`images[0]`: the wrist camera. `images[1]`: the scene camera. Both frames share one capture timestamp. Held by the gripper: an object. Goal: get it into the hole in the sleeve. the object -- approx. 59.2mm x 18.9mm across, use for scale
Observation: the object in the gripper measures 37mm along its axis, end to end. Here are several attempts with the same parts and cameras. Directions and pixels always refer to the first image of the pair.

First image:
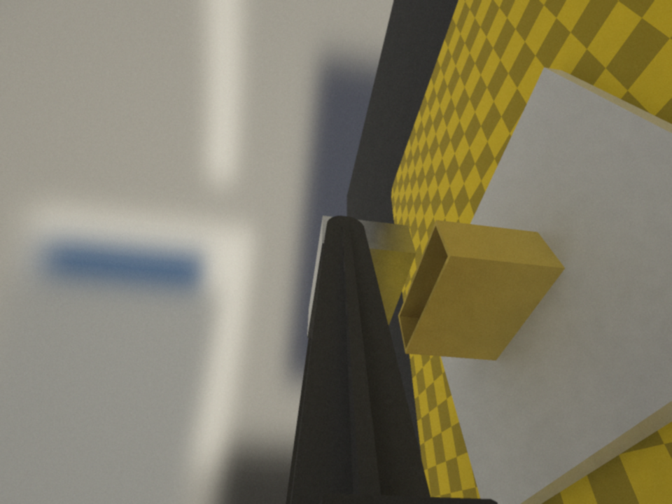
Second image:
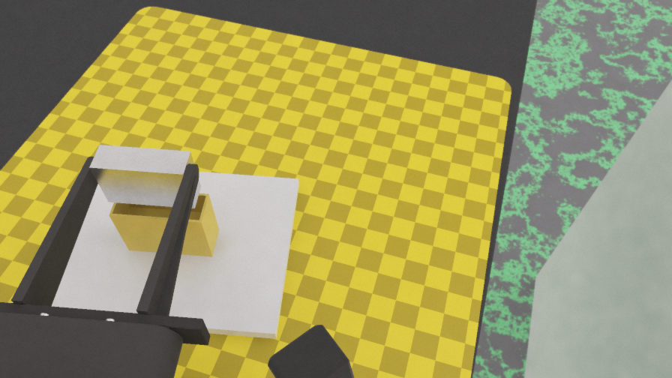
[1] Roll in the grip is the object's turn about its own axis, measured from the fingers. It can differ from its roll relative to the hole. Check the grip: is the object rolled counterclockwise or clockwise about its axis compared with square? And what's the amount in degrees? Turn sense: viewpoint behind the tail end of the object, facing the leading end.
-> 0 deg
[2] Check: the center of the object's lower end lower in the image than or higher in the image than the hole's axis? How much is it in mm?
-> 0.0 mm
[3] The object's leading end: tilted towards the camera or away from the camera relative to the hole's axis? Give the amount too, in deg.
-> 0 deg
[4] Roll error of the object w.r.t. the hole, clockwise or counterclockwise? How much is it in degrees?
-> 0 deg
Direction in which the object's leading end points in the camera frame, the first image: [0.99, 0.10, 0.10]
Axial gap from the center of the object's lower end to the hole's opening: 12.4 mm

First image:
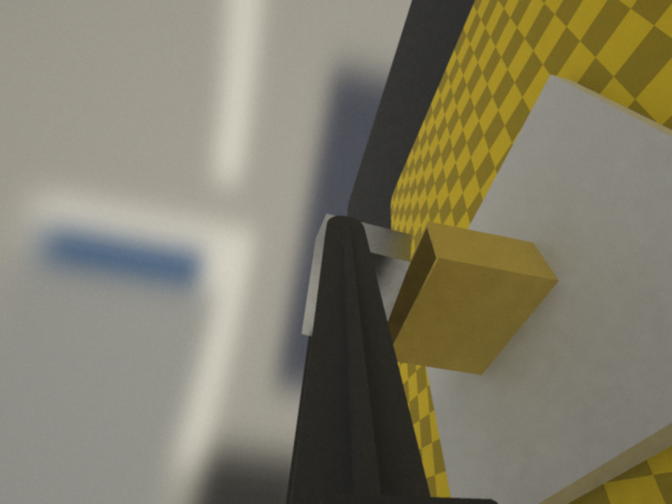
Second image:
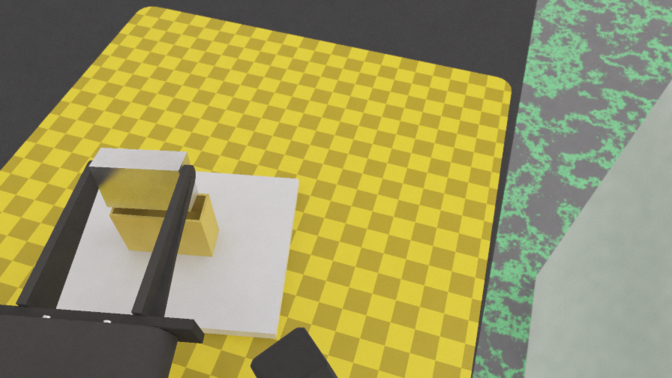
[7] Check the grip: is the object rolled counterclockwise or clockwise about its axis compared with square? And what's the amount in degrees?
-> 0 deg
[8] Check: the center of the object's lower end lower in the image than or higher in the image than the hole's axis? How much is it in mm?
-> 2.4 mm lower
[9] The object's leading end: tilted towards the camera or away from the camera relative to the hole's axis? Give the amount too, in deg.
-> 9 deg towards
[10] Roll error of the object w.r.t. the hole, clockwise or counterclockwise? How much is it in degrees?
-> 1 deg clockwise
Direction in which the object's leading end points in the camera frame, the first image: [0.97, 0.24, -0.06]
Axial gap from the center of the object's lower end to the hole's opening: 5.2 mm

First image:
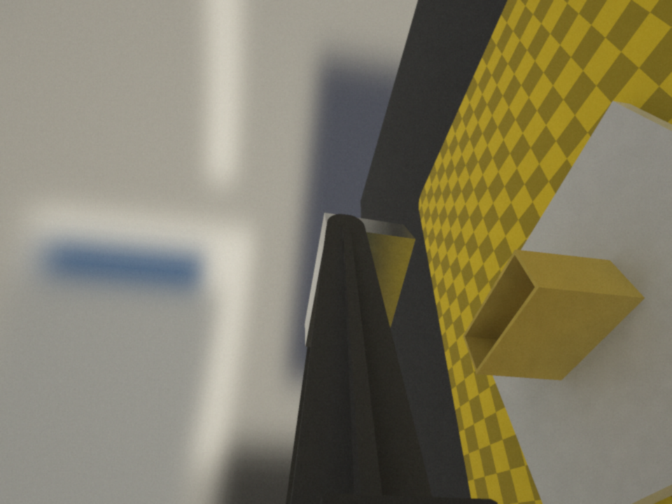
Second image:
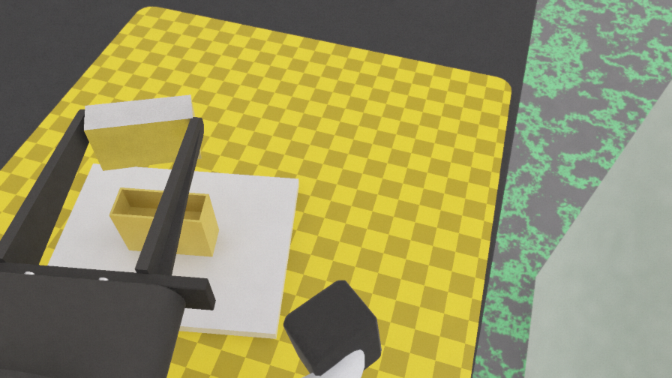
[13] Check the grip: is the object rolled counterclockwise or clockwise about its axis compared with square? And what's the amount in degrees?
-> 17 deg counterclockwise
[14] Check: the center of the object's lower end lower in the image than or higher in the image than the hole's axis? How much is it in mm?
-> 7.7 mm higher
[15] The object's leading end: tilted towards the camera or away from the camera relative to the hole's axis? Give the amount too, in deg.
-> 3 deg away
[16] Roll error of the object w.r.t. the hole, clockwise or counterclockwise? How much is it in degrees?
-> 17 deg counterclockwise
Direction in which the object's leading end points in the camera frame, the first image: [0.98, 0.13, 0.15]
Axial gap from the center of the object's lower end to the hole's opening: 52.5 mm

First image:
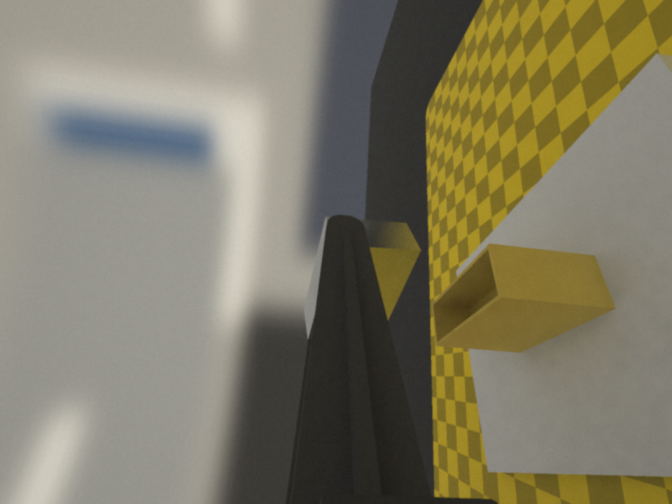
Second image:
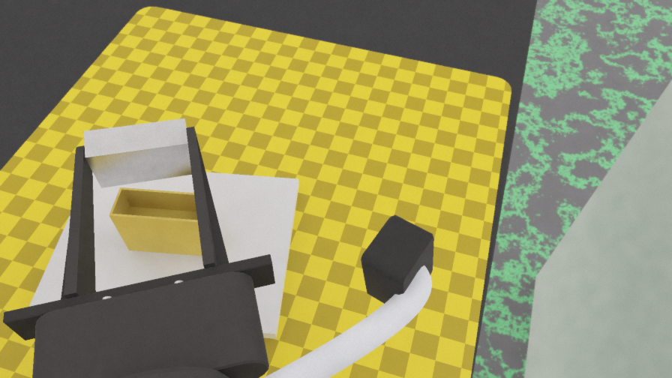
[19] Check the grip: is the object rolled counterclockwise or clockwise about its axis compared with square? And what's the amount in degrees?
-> 0 deg
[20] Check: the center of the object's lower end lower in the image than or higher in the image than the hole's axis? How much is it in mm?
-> 4.8 mm higher
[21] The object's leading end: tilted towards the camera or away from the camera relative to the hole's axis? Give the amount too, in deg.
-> 9 deg away
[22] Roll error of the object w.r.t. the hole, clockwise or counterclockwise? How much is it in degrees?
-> 19 deg counterclockwise
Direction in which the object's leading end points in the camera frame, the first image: [0.96, 0.05, 0.27]
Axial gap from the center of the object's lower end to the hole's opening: 32.1 mm

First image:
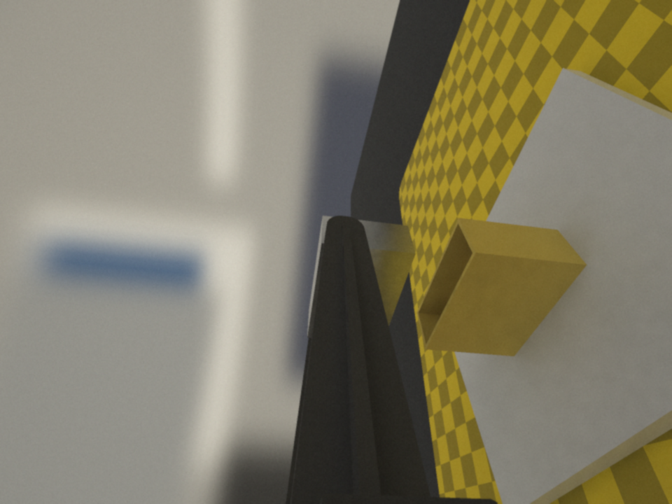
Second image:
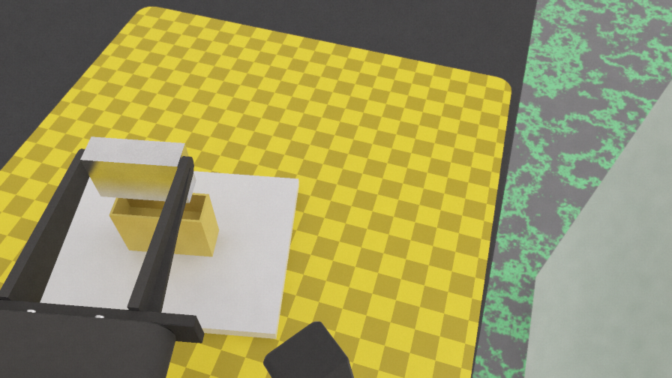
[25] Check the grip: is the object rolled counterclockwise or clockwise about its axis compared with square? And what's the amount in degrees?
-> 0 deg
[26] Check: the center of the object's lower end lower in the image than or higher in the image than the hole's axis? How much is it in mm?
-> 2.7 mm lower
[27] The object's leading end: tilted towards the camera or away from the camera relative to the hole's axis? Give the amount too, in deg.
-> 1 deg towards
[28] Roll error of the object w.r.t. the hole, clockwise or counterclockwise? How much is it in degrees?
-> 0 deg
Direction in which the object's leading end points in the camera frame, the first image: [0.99, 0.11, 0.09]
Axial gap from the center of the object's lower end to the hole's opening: 23.5 mm

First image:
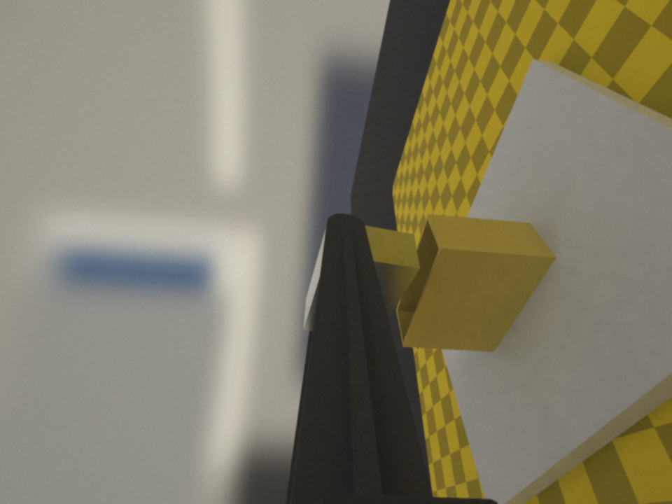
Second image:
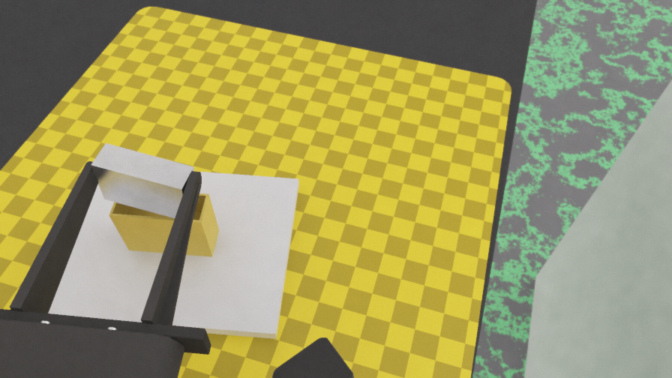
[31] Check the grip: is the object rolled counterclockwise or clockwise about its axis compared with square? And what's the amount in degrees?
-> 9 deg clockwise
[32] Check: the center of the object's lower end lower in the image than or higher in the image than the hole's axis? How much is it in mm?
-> 3.9 mm lower
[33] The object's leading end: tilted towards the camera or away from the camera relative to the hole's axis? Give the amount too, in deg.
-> 4 deg away
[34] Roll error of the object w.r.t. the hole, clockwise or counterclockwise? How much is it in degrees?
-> 9 deg clockwise
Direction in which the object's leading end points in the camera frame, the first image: [0.98, 0.16, 0.15]
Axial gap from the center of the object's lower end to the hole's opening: 10.7 mm
